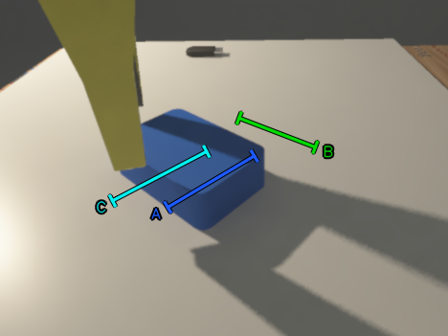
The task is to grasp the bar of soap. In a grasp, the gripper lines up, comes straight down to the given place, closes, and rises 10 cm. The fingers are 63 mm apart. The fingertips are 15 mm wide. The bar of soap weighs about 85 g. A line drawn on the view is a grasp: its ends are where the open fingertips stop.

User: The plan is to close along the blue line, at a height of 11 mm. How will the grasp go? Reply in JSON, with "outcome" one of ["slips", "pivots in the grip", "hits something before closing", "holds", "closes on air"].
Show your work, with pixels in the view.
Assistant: Open fingertips: (167, 207) and (254, 155)
Way in: clear.
The fingers overlap it by 13 mm from their tips.
Width at the pads: 53 mm
Once gripped, the pads press on it head-on.
Weight: about 85 g
Center of mass: (188, 160), 24 mm horizontally from the middle of where it's gripped
The pads can hold that.
Answer: {"outcome": "holds"}
